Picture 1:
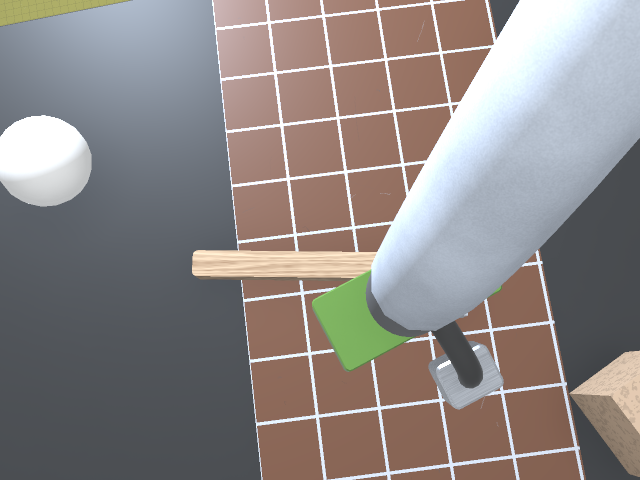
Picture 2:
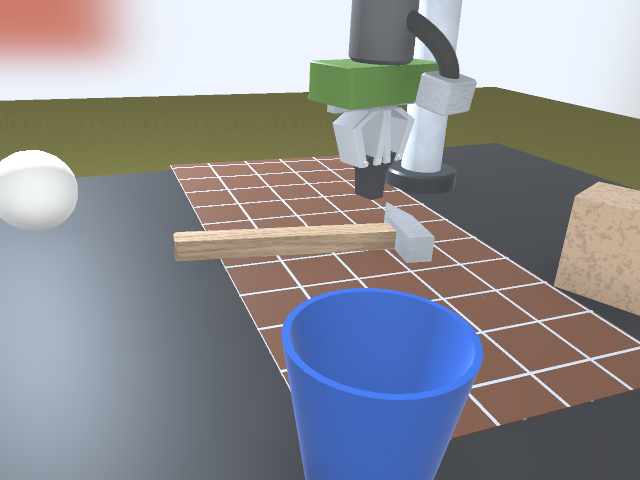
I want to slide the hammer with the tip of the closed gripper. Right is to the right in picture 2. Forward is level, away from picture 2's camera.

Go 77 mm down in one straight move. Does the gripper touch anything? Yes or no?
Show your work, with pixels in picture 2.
Path of the gripper's tip: (368, 195) to (361, 279)
Height above the table: 66 mm to -12 mm
After 67 mm, a finger hits the table at (365, 273).
Answer: Yes
